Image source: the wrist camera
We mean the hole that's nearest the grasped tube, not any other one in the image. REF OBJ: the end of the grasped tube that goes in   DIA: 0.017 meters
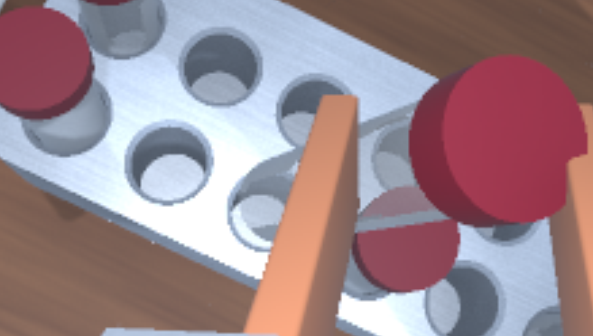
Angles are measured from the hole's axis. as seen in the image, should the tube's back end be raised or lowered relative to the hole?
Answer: it should be raised.
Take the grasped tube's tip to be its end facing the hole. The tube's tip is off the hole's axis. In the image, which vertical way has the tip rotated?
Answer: Up
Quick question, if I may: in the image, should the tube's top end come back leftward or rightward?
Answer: It should come back 14° leftward.
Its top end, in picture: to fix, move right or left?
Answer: left
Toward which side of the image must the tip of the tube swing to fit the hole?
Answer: Right
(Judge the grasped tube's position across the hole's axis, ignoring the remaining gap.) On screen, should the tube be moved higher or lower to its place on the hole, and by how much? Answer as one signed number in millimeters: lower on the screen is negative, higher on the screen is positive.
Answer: +3 mm
